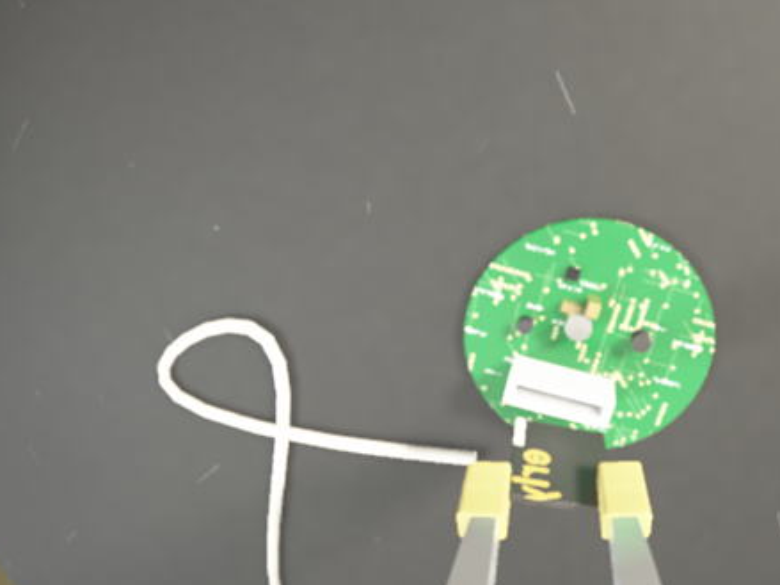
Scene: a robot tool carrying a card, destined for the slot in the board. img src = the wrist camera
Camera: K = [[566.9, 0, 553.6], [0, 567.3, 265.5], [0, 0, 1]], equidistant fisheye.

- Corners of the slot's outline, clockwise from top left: (516, 384), (605, 407), (600, 419), (512, 397)
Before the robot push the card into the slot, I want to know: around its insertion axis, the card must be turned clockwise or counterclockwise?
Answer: Clockwise
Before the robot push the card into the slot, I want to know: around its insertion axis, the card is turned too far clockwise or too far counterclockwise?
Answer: Too far counterclockwise
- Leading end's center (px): (560, 428)
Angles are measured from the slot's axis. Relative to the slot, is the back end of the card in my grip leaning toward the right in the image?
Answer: Yes
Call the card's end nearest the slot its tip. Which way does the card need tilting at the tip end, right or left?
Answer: Right
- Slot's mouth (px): (558, 402)
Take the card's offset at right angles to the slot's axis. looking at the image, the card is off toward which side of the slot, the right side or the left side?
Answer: the right side
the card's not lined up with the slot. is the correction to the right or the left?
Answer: to the left
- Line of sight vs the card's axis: 33°
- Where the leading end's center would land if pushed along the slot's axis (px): (561, 407)
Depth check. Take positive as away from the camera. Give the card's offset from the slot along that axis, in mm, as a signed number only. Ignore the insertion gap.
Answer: +1.7
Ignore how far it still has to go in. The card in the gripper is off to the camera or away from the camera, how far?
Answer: Away from the camera, 1.7 mm.
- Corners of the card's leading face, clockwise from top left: (516, 417), (604, 432), (602, 438), (515, 423)
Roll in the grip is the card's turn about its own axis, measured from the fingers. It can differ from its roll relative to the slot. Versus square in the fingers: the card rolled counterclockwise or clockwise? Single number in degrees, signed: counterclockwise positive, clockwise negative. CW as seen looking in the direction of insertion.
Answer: -12
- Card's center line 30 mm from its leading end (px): (561, 500)
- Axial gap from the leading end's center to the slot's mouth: 11.2 mm
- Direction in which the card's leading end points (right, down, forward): [0.00, -0.29, 0.96]
